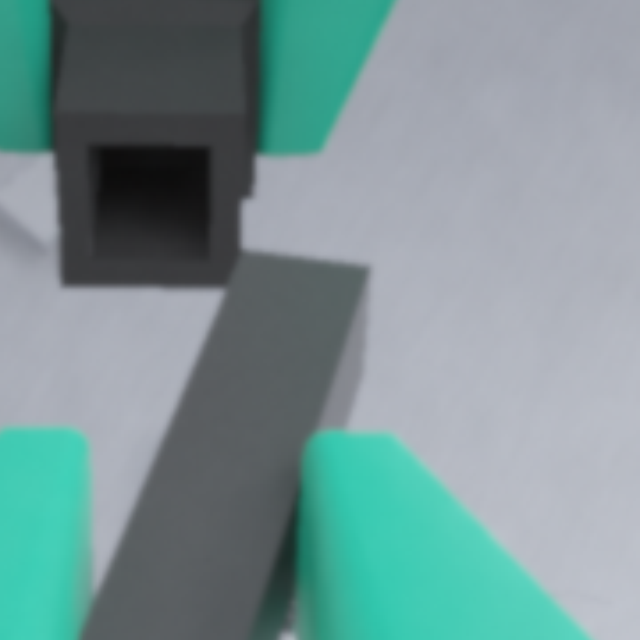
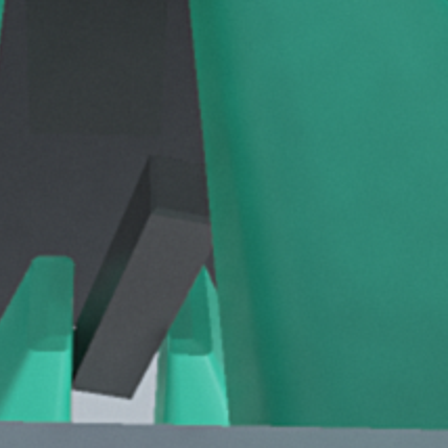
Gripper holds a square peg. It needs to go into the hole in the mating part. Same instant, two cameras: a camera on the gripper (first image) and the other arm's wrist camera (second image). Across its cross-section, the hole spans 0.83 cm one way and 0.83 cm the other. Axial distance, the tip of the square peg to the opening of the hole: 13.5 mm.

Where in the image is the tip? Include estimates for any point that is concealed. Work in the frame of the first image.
[306, 308]

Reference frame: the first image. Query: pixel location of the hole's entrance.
[149, 203]

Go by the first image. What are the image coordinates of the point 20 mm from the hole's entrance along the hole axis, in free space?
[142, 344]

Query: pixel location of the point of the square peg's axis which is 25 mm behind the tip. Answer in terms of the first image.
[211, 567]

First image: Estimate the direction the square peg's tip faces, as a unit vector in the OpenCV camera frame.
[0.25, -0.68, 0.69]

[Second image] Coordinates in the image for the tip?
[187, 186]

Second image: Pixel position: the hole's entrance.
[95, 91]

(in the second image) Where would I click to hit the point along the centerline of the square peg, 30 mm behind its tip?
[114, 337]

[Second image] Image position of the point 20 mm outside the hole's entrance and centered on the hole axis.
[93, 233]

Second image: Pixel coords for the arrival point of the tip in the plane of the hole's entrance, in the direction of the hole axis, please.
[194, 88]

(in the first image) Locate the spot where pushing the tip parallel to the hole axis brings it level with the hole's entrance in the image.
[296, 216]

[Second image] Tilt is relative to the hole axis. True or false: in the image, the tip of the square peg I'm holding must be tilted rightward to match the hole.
False

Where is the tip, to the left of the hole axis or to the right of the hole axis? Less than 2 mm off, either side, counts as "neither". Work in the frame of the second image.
Right

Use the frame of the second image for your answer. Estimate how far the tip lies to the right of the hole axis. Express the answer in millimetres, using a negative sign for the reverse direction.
9.9

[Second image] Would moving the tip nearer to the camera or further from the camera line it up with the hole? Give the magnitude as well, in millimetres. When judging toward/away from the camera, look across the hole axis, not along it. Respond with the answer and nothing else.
Nearer, 1.4 mm

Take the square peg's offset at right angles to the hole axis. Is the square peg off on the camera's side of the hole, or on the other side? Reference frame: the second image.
the other side

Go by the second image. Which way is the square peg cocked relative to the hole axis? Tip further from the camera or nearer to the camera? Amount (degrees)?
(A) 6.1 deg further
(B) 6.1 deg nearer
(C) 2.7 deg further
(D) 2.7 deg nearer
B

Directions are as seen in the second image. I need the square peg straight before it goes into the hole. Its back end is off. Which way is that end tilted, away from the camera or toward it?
Away from the camera.

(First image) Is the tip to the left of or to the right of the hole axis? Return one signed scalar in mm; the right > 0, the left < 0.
9.9
